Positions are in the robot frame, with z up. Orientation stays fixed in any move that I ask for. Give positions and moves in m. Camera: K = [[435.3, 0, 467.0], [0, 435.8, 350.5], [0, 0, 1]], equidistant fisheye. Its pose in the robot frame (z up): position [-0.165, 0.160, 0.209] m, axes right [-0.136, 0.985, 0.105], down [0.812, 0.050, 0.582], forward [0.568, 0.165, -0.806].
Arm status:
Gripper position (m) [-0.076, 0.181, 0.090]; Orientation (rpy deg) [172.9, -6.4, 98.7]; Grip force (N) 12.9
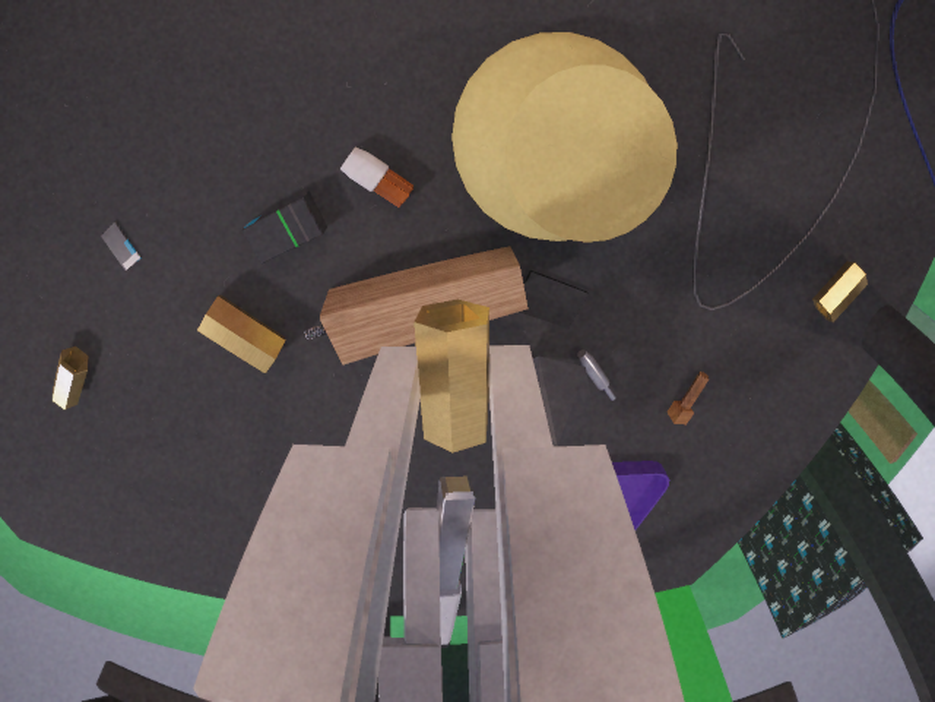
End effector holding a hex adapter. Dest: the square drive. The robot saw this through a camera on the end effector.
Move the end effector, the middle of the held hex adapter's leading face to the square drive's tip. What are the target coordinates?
[-0.054, 0.183, 0.098]
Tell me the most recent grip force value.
12.9 N
